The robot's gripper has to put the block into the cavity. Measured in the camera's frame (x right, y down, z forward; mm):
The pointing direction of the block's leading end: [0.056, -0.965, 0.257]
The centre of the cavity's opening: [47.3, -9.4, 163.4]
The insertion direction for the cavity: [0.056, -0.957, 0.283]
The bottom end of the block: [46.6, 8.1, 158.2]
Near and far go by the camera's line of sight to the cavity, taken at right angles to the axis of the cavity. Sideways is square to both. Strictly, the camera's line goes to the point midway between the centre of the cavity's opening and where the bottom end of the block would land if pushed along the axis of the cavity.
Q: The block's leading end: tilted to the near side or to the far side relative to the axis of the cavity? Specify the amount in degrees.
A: Near side, 2°
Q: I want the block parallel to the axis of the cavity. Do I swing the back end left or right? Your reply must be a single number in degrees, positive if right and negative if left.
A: 0
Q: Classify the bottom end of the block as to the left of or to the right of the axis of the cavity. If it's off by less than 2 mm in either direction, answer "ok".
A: ok
